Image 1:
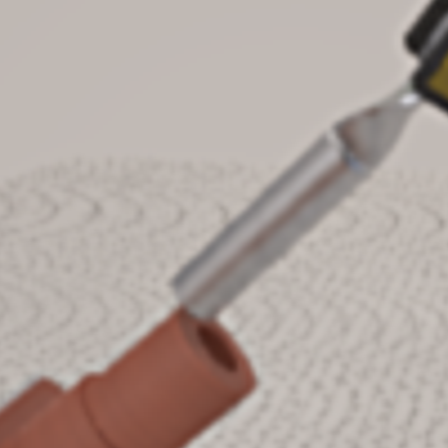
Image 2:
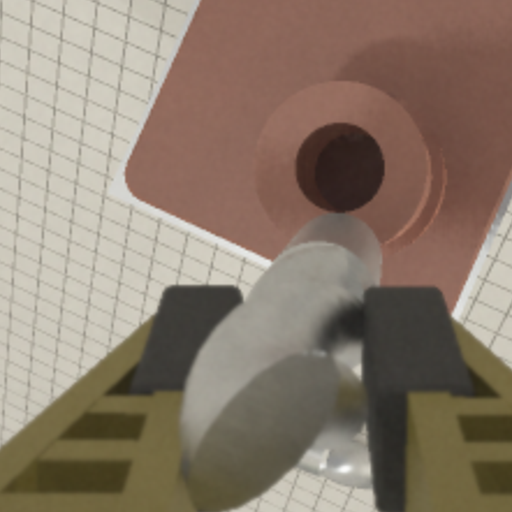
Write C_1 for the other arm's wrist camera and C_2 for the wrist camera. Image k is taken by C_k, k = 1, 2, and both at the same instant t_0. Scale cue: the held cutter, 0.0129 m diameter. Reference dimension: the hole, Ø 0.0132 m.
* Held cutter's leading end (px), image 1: (189, 301)
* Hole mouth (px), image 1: (217, 348)
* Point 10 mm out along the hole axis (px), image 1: (250, 320)
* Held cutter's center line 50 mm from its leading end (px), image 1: (355, 147)
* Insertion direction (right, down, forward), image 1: [-0.74, 0.61, 0.29]
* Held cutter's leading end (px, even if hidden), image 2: (336, 257)
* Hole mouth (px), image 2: (339, 167)
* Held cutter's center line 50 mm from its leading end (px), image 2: (316, 304)
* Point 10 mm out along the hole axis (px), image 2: (333, 165)
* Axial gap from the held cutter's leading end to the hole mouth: 4.1 mm
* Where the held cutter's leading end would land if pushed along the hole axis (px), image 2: (339, 256)
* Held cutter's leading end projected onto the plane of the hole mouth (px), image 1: (176, 313)

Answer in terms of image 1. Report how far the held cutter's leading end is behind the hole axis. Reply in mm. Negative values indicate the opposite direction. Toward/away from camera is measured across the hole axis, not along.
-5.6

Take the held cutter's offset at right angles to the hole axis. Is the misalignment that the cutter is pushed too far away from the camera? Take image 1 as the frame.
No

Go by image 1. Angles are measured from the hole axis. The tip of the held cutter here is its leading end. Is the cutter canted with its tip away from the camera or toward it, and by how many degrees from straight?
Tip away from the camera, 4°

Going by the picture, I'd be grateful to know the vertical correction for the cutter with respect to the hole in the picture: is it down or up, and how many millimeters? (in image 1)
Down, 11.7 mm

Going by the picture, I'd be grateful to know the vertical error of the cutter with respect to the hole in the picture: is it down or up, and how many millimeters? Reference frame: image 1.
Up, 11.7 mm

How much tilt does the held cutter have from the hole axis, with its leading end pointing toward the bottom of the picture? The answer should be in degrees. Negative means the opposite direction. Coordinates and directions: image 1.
2

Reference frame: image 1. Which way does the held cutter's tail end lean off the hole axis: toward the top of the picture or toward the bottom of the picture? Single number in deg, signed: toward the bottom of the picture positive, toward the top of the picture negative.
-2
